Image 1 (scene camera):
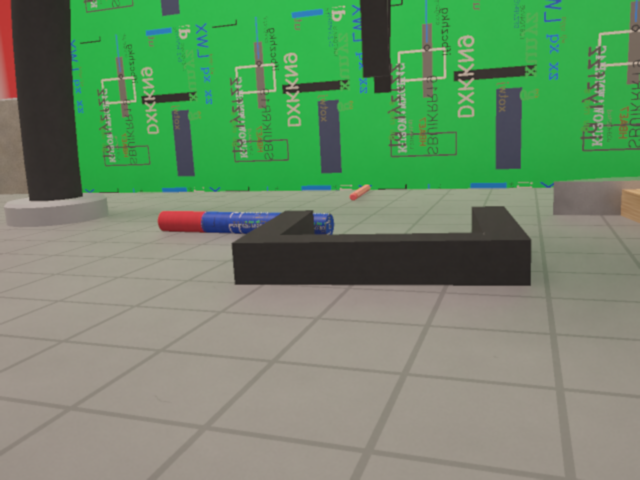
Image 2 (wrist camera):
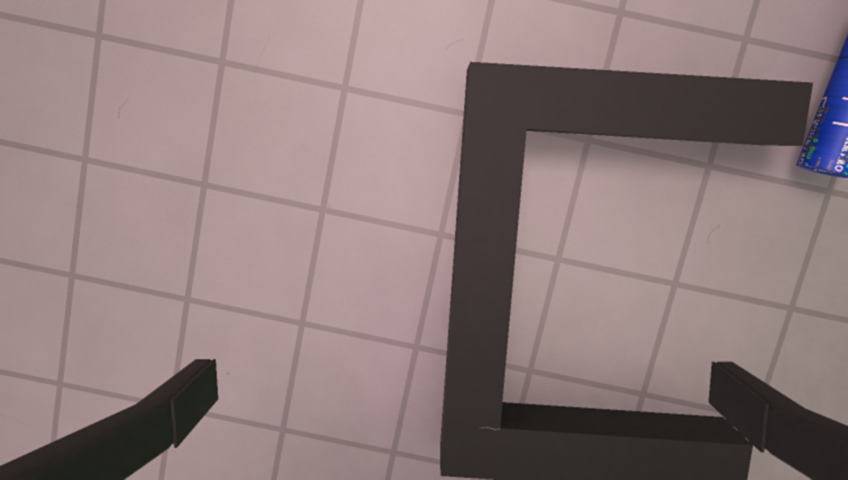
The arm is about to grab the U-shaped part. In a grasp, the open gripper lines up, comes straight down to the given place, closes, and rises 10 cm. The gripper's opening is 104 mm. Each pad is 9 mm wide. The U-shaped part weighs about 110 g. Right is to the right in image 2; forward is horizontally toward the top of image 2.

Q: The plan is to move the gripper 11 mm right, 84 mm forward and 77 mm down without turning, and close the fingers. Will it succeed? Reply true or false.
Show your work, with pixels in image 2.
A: Open fingertips: (325, 33) and (654, 30)
Their height above the table: 13 mm
Way in: clear.
Between the pads: nothing. They close 6 mm to the side of it.
Answer: false
